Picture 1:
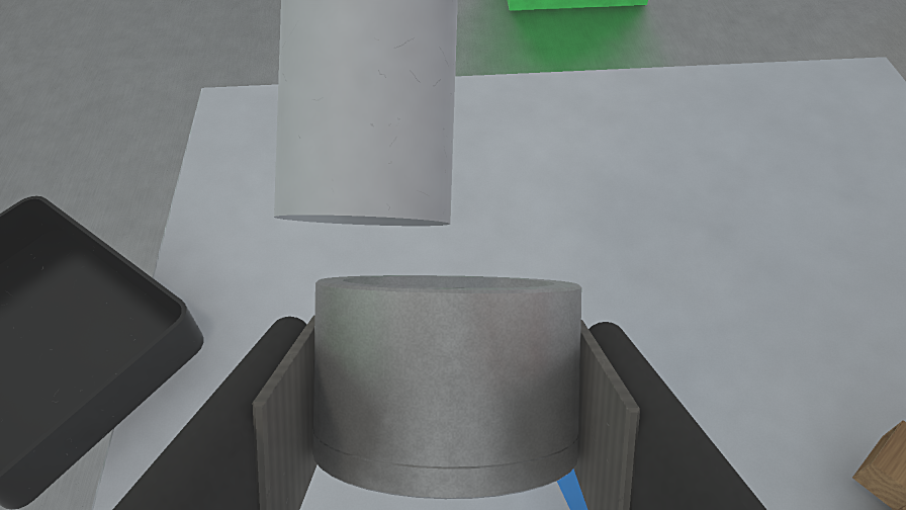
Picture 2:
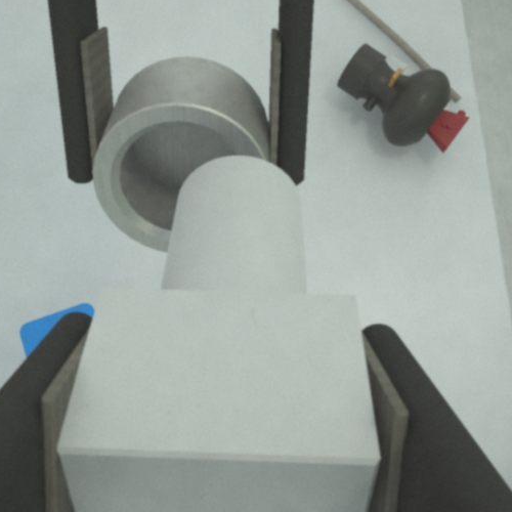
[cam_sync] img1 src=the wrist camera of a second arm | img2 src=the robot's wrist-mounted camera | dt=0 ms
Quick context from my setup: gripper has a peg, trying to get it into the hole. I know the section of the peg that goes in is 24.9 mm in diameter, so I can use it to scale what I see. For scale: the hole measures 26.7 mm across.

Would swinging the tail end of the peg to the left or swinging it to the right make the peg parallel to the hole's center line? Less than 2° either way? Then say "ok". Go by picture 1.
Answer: ok
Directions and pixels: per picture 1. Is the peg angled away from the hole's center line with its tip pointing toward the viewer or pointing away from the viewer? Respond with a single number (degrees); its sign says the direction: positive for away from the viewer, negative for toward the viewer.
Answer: -1
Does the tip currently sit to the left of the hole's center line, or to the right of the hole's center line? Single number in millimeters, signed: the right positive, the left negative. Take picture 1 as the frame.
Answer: -12
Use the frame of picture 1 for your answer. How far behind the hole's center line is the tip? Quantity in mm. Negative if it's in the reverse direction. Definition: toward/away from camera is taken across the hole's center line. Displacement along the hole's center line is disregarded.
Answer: 1
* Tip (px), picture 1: (363, 221)
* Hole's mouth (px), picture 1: (448, 281)
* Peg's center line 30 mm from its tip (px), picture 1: (370, 12)
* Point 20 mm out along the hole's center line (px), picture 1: (451, 141)
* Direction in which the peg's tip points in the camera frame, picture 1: [-0.03, 1.00, 0.00]
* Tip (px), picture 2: (239, 209)
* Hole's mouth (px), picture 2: (181, 186)
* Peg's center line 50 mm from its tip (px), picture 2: (226, 411)
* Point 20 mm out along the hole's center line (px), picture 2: (171, 243)
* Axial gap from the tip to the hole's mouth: 8 mm
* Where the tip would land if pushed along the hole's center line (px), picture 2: (240, 187)
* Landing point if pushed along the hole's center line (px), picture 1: (362, 279)
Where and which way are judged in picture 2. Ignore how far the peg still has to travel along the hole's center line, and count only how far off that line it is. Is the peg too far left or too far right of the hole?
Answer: right
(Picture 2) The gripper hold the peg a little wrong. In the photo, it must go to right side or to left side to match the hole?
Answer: Left side
